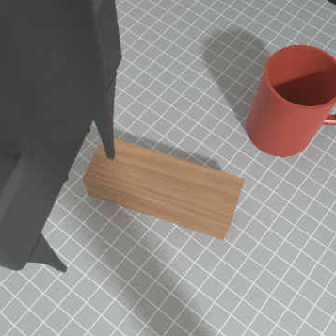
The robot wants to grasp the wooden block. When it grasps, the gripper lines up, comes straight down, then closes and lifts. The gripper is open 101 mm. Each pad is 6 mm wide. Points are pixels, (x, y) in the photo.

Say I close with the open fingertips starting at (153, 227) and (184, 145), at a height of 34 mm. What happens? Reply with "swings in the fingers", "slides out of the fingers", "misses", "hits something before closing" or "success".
success
